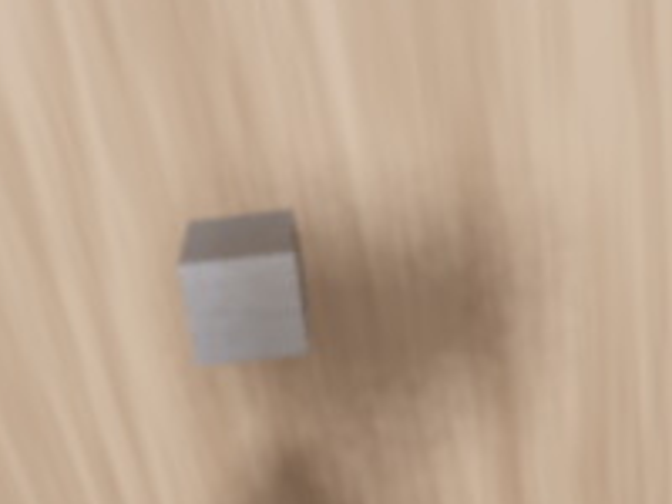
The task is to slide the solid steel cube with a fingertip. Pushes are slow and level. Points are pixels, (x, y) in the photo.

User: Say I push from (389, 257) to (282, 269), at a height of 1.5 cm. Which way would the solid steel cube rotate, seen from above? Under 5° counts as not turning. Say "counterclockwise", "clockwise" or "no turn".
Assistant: counterclockwise
